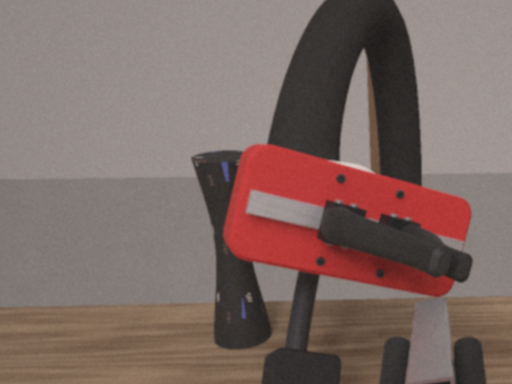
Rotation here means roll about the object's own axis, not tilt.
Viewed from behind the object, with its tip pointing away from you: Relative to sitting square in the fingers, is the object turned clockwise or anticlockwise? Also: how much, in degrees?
anticlockwise, 9 deg

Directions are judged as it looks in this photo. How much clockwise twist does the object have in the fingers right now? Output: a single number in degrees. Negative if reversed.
-9
